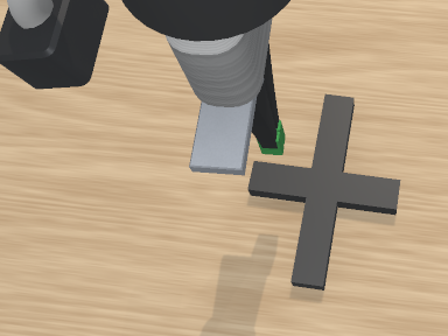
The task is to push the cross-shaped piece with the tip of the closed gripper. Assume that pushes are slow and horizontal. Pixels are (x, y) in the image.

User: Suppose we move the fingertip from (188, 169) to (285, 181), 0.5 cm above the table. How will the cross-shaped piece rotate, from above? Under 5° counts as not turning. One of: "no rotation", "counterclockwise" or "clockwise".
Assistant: no rotation
